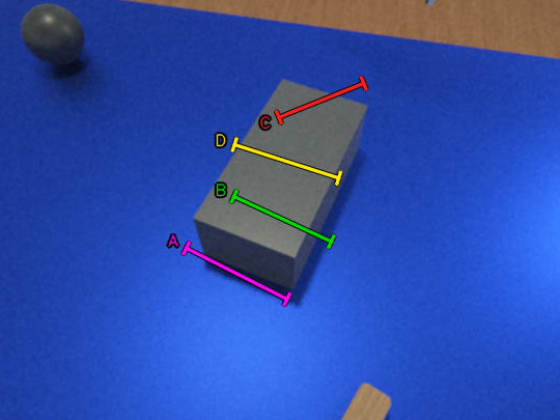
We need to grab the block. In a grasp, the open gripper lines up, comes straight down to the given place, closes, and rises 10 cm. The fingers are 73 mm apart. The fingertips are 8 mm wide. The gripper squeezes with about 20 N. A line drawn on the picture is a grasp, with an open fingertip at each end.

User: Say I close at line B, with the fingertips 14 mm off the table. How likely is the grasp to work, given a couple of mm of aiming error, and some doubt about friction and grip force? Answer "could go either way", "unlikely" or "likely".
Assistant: unlikely
